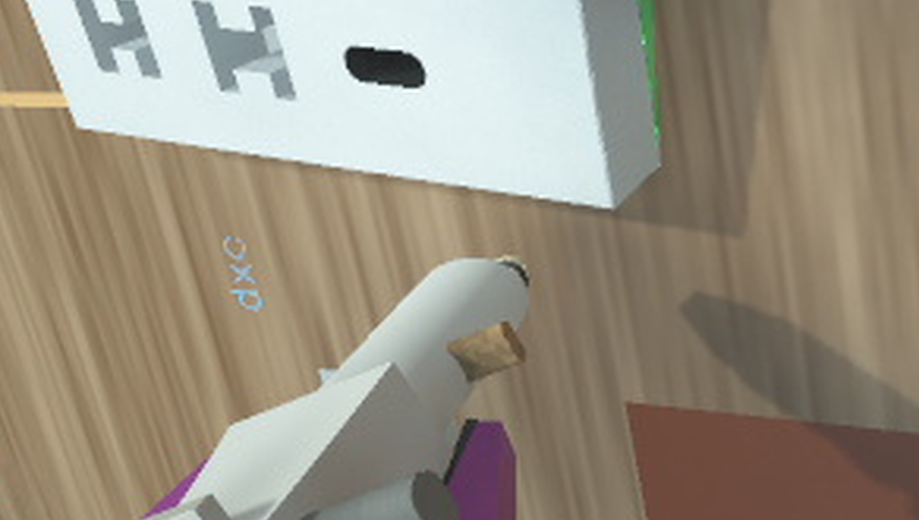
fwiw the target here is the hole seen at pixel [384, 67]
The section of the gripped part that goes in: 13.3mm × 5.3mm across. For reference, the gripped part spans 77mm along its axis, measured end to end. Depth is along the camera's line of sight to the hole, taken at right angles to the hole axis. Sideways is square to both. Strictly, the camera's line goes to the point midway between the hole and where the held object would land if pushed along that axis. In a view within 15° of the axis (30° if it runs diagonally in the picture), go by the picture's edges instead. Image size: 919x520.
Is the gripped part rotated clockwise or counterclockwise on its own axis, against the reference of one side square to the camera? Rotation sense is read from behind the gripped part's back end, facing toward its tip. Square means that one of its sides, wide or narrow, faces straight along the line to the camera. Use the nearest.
Clockwise
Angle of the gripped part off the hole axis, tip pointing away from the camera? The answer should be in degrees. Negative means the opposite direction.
17
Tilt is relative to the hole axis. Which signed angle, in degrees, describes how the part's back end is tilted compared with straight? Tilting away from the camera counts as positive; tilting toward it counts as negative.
-17°
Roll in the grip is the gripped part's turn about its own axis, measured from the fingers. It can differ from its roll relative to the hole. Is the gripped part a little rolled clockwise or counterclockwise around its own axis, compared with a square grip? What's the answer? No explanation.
Counterclockwise
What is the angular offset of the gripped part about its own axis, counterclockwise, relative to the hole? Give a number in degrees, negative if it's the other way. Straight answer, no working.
23
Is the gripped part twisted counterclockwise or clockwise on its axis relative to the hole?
Counterclockwise
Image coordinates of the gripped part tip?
(499, 267)
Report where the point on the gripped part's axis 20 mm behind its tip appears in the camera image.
(431, 351)
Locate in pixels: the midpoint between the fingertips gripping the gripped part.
(385, 432)
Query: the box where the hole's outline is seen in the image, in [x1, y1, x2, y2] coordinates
[343, 46, 425, 88]
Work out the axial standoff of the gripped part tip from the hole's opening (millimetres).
6.2
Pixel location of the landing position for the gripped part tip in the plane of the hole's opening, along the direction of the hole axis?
(527, 242)
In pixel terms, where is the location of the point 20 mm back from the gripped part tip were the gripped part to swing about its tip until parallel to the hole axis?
(390, 365)
